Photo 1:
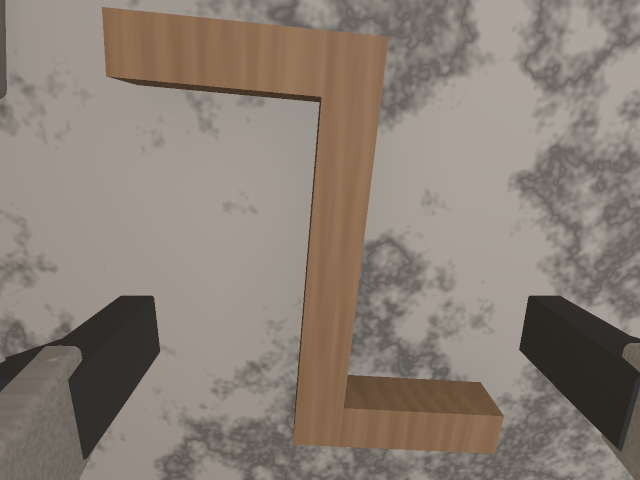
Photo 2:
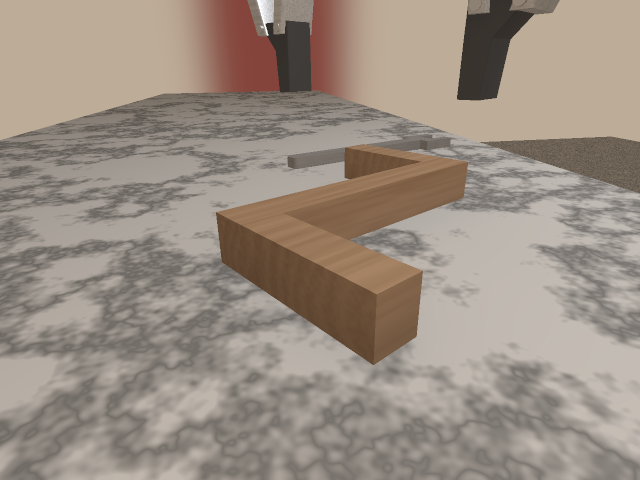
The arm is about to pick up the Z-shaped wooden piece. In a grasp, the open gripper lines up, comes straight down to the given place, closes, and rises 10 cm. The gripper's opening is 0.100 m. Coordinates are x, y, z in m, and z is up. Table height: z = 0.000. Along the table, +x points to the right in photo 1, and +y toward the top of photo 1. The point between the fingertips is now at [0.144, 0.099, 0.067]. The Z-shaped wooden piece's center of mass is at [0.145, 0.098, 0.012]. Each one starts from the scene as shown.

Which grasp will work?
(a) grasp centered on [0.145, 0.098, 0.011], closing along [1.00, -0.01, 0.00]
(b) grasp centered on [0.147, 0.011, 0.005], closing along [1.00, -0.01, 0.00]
(a)

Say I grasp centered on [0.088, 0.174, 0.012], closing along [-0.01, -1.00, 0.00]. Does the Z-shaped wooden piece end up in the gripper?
Yes

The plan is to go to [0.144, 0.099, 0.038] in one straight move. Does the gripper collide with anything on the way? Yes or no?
No

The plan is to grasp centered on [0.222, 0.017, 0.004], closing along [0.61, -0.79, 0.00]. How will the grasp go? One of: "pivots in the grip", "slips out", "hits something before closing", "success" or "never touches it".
slips out

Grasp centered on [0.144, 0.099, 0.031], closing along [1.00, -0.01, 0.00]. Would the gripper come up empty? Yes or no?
Yes

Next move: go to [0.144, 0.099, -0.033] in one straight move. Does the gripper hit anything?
Yes.

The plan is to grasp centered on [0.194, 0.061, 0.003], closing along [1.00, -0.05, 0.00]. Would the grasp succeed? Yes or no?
No

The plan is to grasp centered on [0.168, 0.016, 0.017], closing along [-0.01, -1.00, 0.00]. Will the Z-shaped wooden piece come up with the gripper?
Yes.

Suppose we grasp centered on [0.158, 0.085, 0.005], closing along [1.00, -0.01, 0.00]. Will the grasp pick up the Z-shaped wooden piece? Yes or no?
Yes
